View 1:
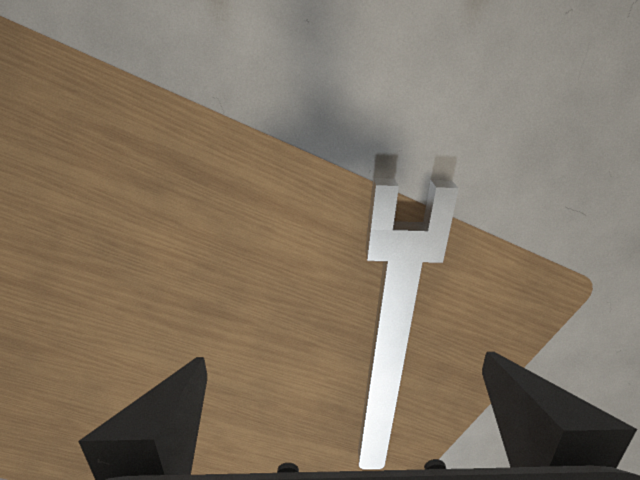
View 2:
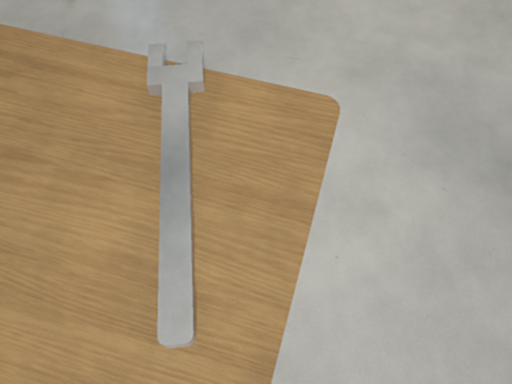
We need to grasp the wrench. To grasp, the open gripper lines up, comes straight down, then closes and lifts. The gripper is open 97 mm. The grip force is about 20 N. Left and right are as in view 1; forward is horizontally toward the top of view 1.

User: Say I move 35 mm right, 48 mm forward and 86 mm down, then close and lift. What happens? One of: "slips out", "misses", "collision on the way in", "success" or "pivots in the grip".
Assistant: misses
